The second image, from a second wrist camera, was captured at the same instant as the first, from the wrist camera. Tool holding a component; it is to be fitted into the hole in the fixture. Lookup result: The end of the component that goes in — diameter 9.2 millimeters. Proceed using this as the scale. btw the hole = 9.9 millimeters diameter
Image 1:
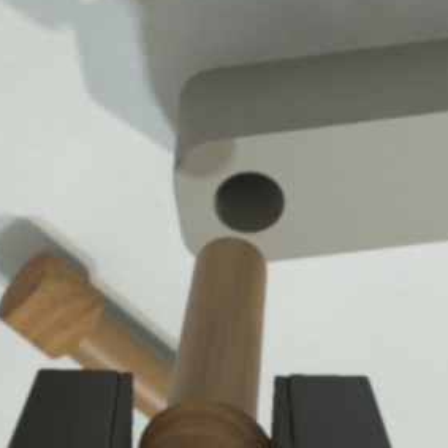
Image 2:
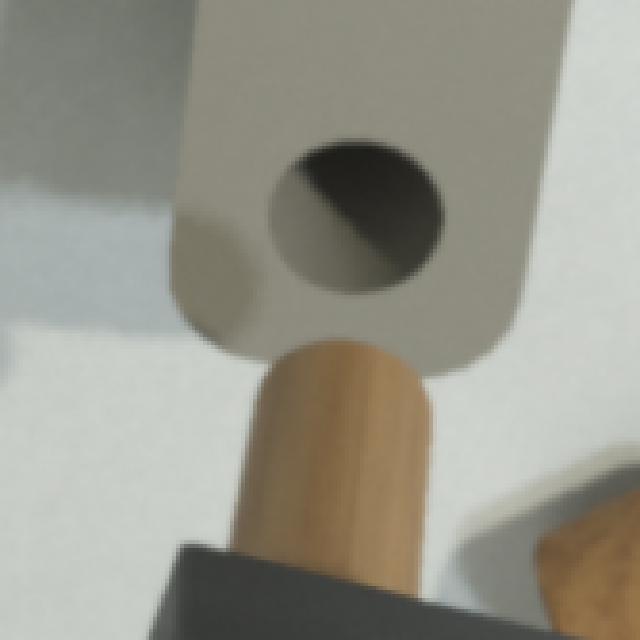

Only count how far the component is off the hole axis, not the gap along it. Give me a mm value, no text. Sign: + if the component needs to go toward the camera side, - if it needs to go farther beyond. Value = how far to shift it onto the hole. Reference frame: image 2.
2.5
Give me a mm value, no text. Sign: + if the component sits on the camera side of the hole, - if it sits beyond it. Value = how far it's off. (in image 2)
-2.5
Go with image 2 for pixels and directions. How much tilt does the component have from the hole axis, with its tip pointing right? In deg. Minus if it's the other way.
5
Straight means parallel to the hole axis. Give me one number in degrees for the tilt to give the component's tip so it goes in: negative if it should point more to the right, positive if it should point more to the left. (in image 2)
+5°
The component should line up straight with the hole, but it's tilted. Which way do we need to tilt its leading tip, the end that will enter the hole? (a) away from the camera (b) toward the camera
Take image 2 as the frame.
a
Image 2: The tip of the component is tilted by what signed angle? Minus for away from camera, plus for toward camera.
+3°
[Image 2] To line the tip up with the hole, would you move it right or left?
right
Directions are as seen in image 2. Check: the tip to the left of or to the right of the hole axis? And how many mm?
0.8 mm left
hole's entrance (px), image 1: (249, 202)
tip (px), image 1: (230, 269)
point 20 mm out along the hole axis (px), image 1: (252, 293)
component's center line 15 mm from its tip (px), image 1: (220, 344)
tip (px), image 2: (343, 415)
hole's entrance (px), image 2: (355, 218)
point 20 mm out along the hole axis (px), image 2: (358, 426)
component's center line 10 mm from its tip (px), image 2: (325, 548)
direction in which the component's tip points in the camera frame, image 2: [0.08, -0.39, 0.92]
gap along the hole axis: 15.3 mm
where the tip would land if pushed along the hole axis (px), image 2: (342, 257)
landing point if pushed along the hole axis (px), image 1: (230, 202)
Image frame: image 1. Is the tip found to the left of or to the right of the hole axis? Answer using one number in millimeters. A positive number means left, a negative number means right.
2.6
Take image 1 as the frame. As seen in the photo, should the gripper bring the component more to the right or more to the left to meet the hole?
It should bring it more to the right.
